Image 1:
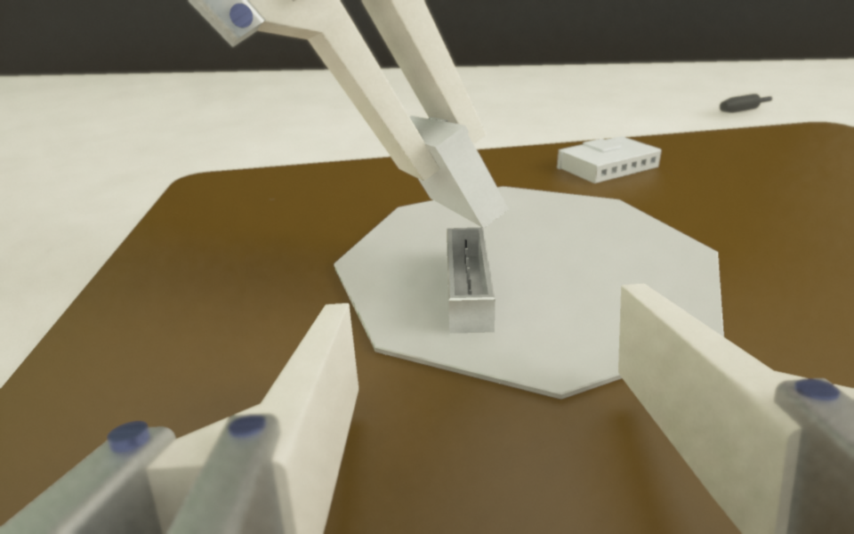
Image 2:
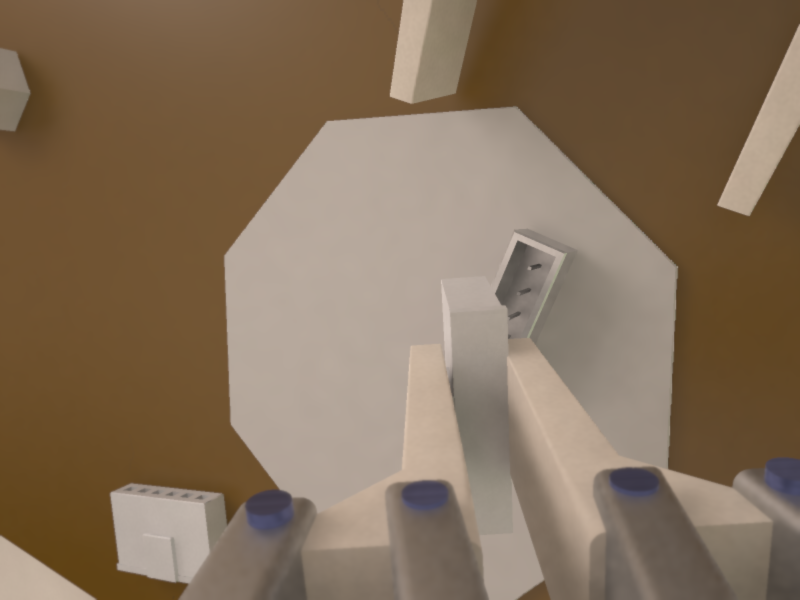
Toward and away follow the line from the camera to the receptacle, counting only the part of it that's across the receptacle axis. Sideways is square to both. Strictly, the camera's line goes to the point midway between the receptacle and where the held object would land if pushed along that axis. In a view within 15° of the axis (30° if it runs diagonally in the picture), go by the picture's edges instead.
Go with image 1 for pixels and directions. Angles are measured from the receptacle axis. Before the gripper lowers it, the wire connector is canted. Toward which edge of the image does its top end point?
Left

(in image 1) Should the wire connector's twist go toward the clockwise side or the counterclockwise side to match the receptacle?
clockwise

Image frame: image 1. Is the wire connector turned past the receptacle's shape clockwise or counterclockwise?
counterclockwise

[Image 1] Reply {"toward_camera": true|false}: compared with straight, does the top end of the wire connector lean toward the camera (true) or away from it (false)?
{"toward_camera": true}

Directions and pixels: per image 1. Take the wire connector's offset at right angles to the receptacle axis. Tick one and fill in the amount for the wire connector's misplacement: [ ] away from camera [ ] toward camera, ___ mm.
Away from camera, 6 mm
